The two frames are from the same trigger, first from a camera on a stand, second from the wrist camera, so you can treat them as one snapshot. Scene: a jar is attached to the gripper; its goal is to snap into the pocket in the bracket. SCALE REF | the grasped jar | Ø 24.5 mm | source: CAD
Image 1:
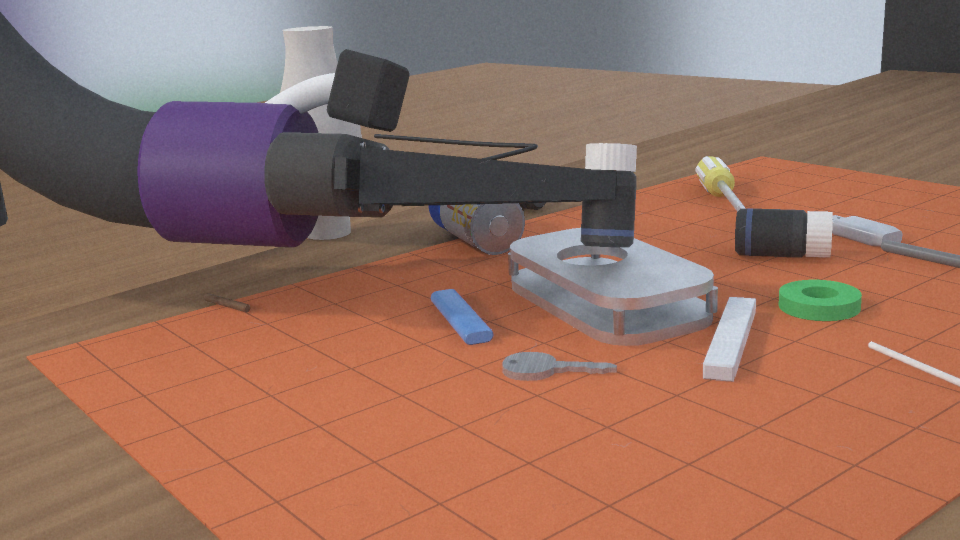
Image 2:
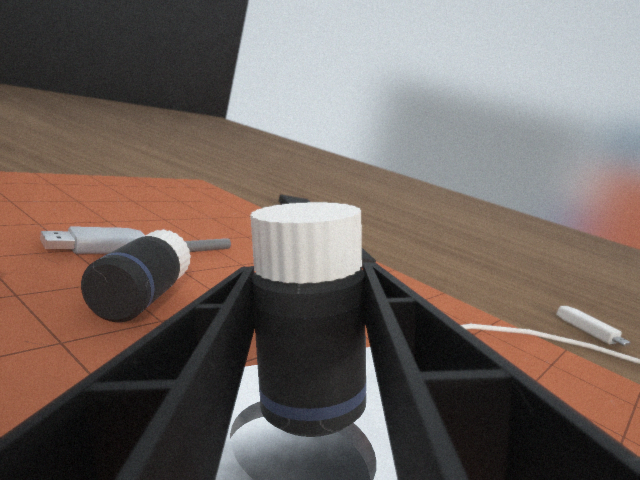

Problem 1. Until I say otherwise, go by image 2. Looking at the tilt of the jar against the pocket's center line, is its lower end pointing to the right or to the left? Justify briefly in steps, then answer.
Lower end at [313, 409]
30 mm back along its center line: [308, 287]
If it were straight, that would be at [346, 293]
The difference has a component of 37.7 px to the left
At about 4.57 px/mm, that's 37.7 / 4.57 = 8.2 mm
Its top leans asin(8.2 / 30) = 16° that way, so its lower end points to the right
So: Right

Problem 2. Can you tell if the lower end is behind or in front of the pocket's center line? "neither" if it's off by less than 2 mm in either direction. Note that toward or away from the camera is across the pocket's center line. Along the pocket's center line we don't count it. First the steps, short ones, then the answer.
Image 2: lower end at [313, 409], pocket at [304, 443]
Image 1: lower end at [606, 246], pocket at [592, 254]
Let g be the gap along the axis, d the offset away from image 2's camera, and s the offset to the right in image 2
s ≈ -0.1 mm
In image 2 it looks 7.7 mm out along the axis: 0.79 g + 0.61 d = 7.7
In image 1 it looks 6.9 mm across the axis (right is positive): 0.97 d - 0.25 s = 6.9
Solving: g = 4.3 mm, d = 7.1 mm
So: Behind
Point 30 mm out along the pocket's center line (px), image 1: [590, 192]
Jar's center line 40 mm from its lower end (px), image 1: [610, 160]
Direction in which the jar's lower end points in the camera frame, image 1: [-0.04, 1.00, 0.05]
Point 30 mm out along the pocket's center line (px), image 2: [338, 323]
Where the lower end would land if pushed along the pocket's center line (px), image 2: [309, 424]
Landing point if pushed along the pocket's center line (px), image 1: [606, 255]
